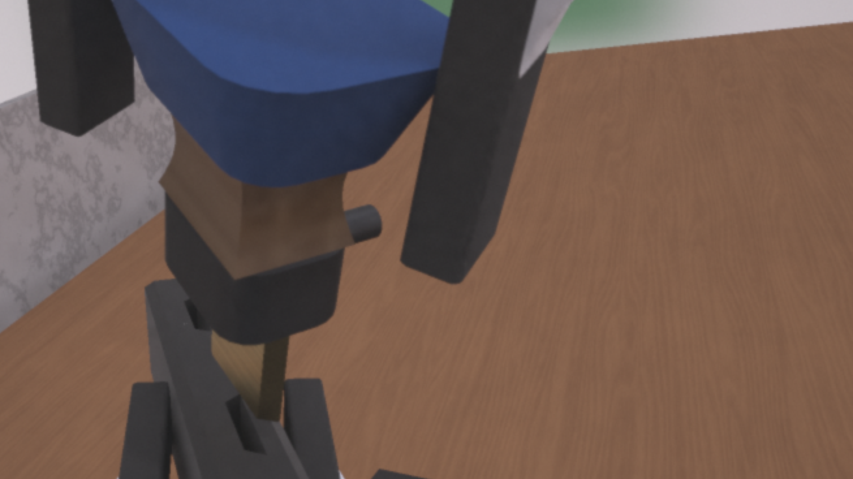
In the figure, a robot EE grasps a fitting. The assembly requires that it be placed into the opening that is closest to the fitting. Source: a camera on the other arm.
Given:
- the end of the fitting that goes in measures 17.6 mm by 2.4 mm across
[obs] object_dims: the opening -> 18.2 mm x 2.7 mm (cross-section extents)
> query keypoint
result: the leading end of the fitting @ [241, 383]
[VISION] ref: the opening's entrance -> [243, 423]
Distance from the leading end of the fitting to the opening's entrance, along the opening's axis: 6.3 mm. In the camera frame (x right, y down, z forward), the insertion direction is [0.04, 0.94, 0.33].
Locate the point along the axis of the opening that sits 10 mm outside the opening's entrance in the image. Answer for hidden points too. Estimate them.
[240, 358]
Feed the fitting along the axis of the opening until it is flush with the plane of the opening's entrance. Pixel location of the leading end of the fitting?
[242, 423]
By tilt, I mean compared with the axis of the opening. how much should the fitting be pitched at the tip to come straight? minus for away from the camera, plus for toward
+20°
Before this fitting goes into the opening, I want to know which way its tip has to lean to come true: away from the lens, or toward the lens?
Toward the lens
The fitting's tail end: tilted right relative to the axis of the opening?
yes
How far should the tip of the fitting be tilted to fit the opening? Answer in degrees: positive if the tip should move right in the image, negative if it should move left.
+4°
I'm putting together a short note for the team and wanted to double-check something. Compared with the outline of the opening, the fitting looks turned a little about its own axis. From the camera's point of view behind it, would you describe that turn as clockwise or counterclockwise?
Counterclockwise
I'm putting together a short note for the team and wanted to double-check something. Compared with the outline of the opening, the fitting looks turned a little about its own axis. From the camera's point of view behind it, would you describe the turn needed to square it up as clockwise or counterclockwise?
Clockwise
